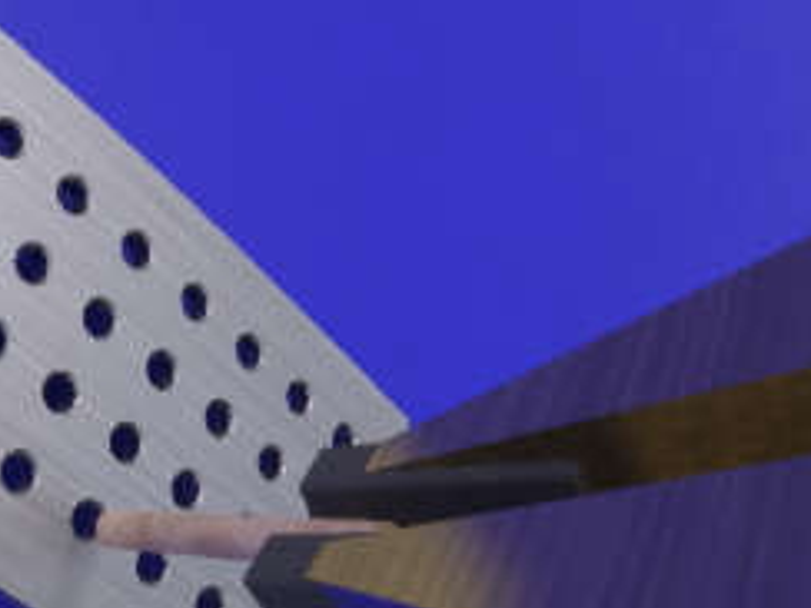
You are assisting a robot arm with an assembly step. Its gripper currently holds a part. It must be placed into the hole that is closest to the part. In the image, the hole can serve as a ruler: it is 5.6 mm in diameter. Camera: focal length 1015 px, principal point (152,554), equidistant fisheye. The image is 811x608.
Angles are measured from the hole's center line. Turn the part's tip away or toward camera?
toward
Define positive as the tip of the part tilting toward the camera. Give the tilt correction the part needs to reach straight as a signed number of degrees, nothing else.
3
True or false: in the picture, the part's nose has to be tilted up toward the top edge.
False
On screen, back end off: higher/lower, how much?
Lower, 2°
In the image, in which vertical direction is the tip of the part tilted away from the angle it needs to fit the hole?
Up
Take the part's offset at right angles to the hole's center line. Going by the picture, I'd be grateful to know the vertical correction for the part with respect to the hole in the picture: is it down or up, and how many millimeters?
Up, 1.2 mm
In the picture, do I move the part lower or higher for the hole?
Move it higher in the picture.
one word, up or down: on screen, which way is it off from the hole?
down
